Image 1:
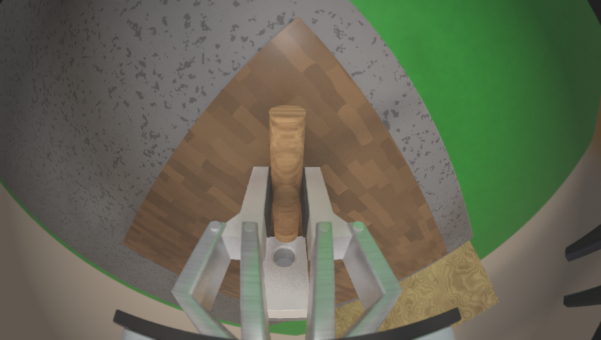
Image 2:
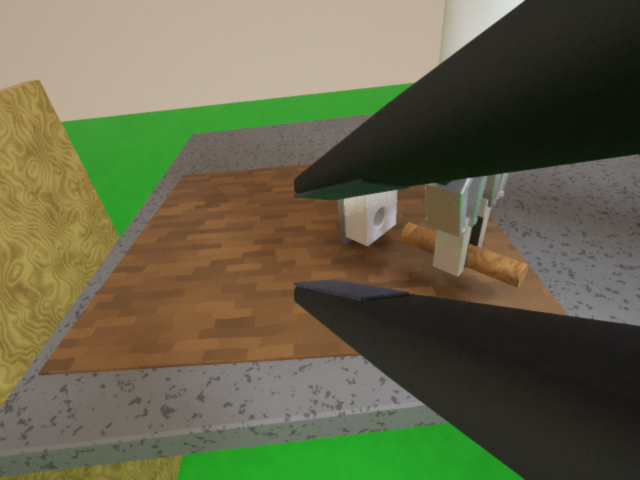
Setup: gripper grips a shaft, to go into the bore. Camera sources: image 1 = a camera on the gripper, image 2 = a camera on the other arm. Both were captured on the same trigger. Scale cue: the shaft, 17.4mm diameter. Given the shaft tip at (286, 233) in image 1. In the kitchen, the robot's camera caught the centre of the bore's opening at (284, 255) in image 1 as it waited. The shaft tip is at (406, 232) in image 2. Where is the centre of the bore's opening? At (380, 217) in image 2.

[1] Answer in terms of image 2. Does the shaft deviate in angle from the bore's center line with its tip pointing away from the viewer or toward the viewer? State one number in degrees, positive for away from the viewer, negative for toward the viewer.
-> 0
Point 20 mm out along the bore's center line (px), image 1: (283, 242)
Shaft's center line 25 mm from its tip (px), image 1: (286, 210)
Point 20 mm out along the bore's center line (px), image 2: (399, 225)
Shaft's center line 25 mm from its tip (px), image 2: (433, 242)
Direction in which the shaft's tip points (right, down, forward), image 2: [-0.72, -0.34, 0.60]
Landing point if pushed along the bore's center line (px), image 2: (379, 221)
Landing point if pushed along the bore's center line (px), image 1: (286, 252)
